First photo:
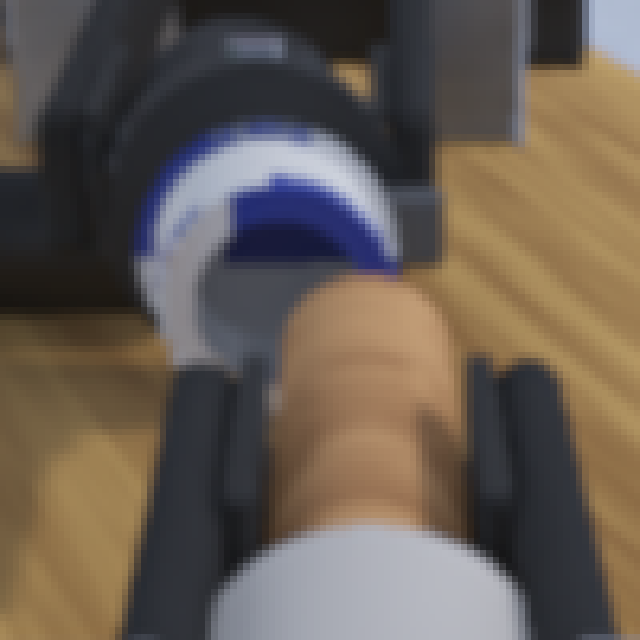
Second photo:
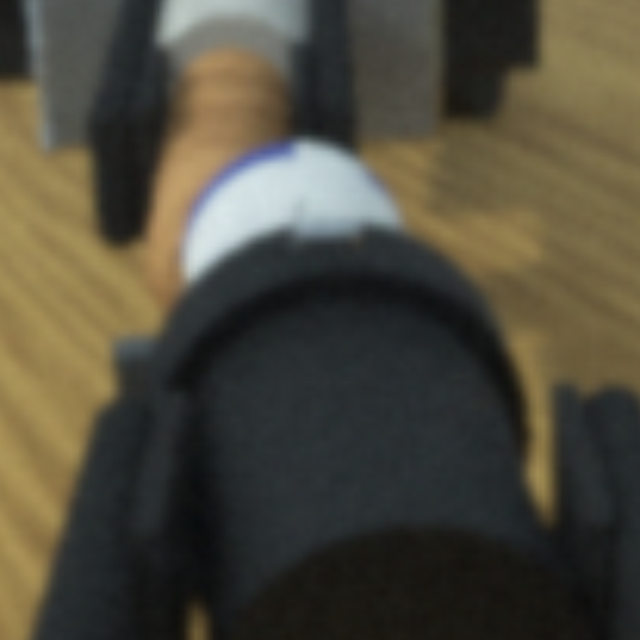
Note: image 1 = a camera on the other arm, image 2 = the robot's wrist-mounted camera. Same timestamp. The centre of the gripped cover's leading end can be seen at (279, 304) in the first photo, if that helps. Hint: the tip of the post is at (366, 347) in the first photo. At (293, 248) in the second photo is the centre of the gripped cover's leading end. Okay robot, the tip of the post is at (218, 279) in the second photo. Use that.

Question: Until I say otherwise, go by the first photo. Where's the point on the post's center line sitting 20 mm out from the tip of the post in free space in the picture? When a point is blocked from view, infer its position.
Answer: (365, 270)

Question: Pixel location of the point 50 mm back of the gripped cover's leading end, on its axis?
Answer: (248, 171)

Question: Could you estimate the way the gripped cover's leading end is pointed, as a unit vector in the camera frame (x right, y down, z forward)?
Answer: [0.14, 0.39, -0.91]

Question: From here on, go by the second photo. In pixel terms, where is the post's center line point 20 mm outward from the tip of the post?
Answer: (211, 364)

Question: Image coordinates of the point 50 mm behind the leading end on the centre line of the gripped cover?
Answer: (363, 526)

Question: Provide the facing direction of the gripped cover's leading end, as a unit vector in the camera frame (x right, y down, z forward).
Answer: [-0.16, -0.53, 0.84]

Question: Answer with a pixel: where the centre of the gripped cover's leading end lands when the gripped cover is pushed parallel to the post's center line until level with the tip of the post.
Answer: (293, 243)

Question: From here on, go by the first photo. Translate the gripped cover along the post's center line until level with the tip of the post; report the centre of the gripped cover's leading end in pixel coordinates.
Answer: (279, 310)

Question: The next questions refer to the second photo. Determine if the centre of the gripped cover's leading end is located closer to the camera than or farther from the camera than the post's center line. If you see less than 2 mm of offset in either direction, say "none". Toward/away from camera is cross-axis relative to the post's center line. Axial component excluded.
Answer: closer

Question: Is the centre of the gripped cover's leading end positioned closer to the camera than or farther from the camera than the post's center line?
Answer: closer

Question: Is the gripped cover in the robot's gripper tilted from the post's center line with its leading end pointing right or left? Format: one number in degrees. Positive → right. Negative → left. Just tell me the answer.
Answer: -6

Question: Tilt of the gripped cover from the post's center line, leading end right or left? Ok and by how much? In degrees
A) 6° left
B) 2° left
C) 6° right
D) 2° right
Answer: A

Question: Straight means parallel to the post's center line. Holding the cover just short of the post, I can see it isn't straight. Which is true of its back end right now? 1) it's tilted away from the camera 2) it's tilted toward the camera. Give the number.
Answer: 1

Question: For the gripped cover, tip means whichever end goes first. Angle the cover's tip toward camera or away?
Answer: away

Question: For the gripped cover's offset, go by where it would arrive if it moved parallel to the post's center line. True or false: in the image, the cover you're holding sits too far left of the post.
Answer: False

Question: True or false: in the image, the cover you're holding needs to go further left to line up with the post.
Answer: True

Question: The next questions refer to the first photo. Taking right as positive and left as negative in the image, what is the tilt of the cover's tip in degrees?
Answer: 5°

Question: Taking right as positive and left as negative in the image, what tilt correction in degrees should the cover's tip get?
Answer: -5°
